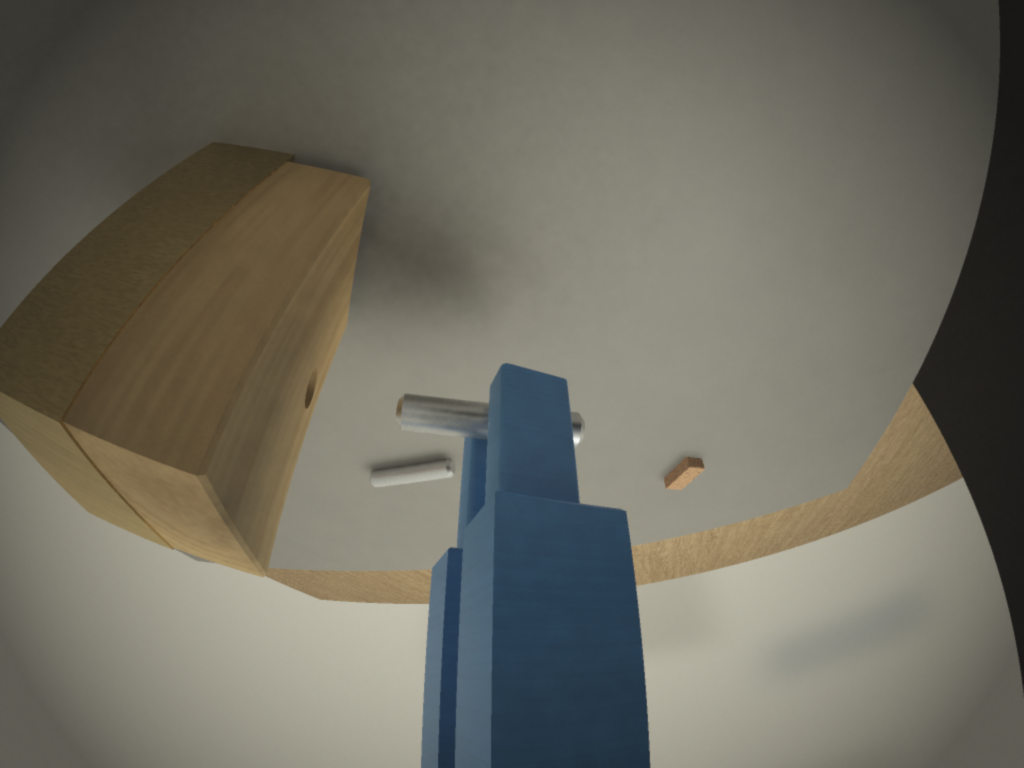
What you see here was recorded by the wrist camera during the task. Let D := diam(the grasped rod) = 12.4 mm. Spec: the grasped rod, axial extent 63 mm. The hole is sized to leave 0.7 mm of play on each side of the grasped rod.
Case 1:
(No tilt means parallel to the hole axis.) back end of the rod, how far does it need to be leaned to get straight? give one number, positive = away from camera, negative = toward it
+9°
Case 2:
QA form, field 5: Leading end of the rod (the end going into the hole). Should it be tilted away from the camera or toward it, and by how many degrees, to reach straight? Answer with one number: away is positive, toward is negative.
-9°
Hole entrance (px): (311, 388)
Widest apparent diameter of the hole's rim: 42 px
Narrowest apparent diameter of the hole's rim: 8 px
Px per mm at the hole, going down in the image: 3.0
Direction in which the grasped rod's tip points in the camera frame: [-0.99, -0.11, -0.13]
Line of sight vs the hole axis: 79°
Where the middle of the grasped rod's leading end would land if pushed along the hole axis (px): (311, 389)
